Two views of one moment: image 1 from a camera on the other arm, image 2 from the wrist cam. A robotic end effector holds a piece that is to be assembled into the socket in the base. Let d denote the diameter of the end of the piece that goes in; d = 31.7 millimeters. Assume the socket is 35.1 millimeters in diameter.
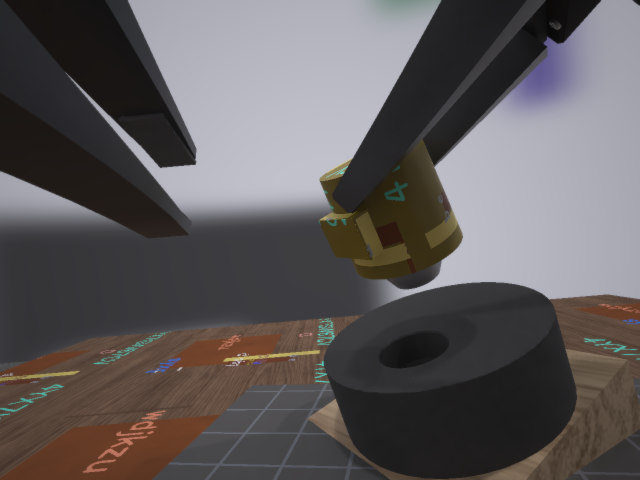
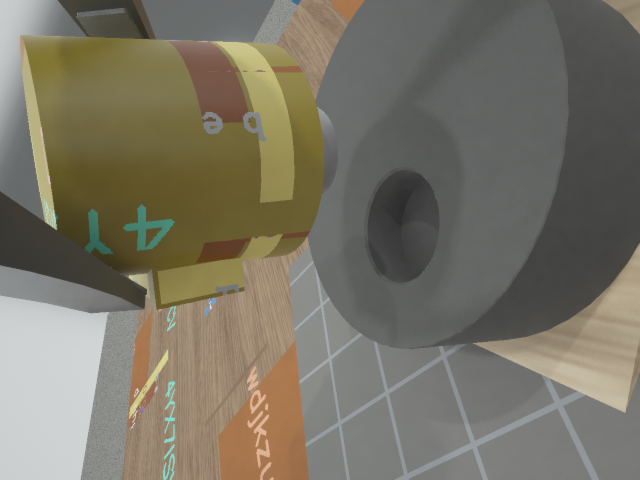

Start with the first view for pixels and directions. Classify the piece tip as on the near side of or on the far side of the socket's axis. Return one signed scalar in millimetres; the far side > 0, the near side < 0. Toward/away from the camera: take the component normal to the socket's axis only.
14

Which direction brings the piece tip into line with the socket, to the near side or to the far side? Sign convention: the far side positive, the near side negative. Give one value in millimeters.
-14

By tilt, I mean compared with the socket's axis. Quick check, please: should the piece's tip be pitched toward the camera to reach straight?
Yes

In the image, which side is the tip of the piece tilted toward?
Right

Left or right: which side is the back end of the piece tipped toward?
Left

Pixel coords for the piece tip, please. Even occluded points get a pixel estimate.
(417, 276)

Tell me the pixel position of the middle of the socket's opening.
(412, 348)

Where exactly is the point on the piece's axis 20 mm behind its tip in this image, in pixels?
(403, 242)

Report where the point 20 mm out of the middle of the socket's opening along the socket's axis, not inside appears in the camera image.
(400, 311)

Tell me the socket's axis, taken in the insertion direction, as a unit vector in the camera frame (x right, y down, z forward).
[0.33, 0.94, 0.13]

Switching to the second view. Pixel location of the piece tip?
(312, 152)

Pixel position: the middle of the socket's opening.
(397, 226)

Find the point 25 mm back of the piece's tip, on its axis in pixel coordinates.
(228, 156)

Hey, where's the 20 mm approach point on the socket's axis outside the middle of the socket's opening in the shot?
(342, 222)

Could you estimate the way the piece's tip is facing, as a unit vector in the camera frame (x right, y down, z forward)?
[0.84, -0.14, 0.53]

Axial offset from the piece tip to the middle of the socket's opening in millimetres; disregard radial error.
31 mm

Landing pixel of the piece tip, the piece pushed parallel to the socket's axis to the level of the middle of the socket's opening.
(400, 165)

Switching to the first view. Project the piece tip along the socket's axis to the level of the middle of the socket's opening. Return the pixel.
(434, 330)

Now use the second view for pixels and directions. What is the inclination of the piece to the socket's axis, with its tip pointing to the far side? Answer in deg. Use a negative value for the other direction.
5

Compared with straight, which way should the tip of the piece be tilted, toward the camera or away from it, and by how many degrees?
Toward the camera, 5°

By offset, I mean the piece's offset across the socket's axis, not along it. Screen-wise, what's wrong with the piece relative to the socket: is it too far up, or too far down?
It's too far up on the screen.

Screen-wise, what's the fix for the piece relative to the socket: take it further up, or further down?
Take it further down on the screen.
